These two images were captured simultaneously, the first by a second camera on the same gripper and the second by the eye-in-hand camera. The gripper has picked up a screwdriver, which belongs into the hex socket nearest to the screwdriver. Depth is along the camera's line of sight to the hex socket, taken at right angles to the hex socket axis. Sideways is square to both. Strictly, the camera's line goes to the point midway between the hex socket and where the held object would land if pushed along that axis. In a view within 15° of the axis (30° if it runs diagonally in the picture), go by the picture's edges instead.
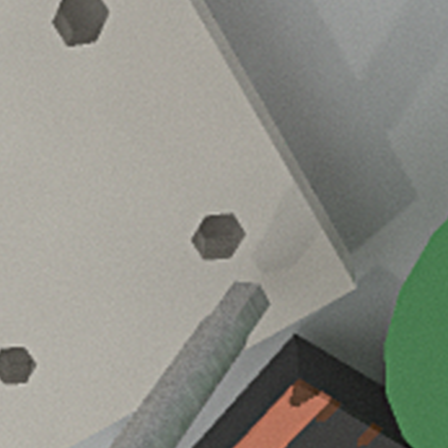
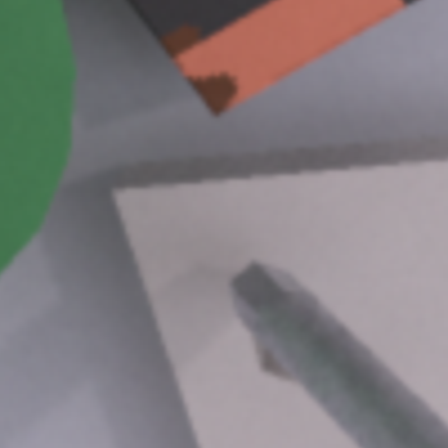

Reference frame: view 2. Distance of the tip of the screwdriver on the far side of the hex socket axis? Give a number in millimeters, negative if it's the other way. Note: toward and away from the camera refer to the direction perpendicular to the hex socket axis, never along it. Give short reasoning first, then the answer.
View 2: tip at (261, 293), hex socket at (288, 350)
View 1: tip at (246, 300), hex socket at (218, 237)
Let g be the gap along the axis, d the offset away from view 2's camera, and s the offset to the right in view 2
s ≈ -3.6 mm
In view 2 it looks -5.2 mm out along the axis: 0.32 g + 0.95 d + 0.03 s = -5.2
In view 1 it looks 9.4 mm out along the axis: 0.36 g - 0.93 d + 0.07 s = 9.4
Solving: g = 6.9 mm, d = -7.7 mm
=> -7.7
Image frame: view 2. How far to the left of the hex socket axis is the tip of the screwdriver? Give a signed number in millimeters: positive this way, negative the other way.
3.6
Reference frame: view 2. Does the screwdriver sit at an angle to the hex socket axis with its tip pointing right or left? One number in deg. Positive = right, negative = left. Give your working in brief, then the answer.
Tip at (261, 293)
30 mm back along its center line: (365, 397)
If it were straight, that would be at (241, 388)
The difference has a component of 124.1 px right
At about 11.93 px/mm, that's 124.1 / 11.93 = 10.4 mm
Its tail end leans asin(10.4 / 30) = 20° that way, so its tip points left
=> -20
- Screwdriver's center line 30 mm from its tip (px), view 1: (168, 411)
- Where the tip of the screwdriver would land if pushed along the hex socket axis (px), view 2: (265, 274)
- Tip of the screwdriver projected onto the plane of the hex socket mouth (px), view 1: (246, 281)
